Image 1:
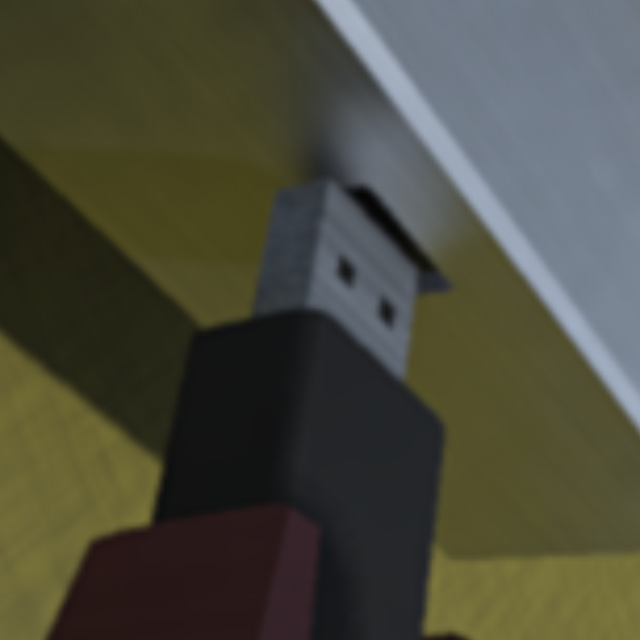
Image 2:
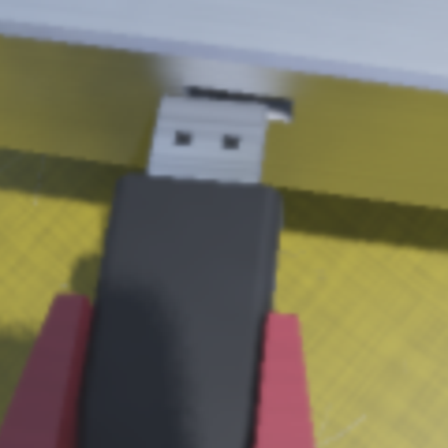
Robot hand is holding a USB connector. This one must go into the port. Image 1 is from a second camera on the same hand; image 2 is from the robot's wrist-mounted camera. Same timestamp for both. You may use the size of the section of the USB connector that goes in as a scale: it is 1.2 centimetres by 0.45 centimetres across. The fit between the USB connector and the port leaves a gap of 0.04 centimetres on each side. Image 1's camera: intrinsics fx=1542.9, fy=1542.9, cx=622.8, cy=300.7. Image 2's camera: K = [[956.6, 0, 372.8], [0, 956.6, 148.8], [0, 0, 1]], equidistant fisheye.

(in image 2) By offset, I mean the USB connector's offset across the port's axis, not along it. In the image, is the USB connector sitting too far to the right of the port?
No
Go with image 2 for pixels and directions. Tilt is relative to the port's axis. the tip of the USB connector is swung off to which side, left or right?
left
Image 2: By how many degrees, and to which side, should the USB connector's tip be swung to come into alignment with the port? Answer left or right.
2.7 degrees, right
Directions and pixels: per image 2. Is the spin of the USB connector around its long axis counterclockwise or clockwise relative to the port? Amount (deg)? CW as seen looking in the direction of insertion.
0.0 degrees
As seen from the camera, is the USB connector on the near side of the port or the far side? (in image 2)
far
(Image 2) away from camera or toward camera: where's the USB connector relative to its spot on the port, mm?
away from camera, 1.4 mm
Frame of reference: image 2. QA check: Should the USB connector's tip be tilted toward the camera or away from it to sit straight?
The tip should be tilted 6.0° toward the camera.
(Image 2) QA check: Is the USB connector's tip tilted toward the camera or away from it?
The tip is tilted 6.0° away from the camera.
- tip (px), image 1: (349, 230)
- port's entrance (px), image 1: (382, 243)
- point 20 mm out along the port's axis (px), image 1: (309, 493)
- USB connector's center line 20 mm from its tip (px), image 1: (307, 489)
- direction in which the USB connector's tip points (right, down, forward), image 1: [0.04, -0.84, 0.54]
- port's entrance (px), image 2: (238, 103)
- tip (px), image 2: (214, 109)
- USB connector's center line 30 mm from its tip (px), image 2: (179, 357)
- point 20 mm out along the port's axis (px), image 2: (207, 267)
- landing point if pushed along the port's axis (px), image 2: (215, 104)
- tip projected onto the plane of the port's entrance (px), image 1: (351, 222)
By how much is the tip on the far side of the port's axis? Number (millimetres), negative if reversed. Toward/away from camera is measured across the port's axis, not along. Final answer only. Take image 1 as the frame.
-1.4
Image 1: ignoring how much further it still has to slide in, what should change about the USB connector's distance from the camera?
make it farther
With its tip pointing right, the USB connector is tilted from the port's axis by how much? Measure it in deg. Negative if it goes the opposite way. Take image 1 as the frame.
-6.5
